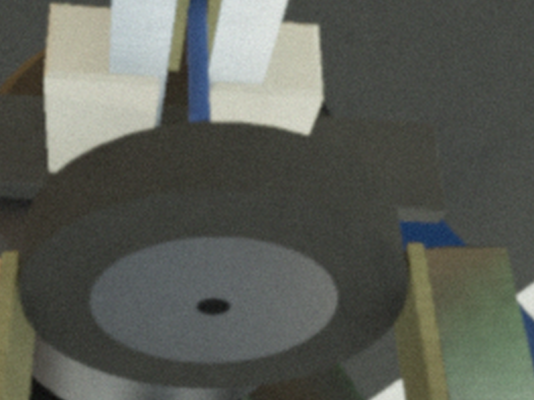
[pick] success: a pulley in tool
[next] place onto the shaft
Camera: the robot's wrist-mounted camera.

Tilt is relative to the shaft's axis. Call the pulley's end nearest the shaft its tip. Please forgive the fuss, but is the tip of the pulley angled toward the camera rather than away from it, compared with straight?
Yes

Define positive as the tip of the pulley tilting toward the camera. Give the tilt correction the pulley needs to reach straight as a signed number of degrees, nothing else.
-3.6

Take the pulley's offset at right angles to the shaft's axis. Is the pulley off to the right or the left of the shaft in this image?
The right
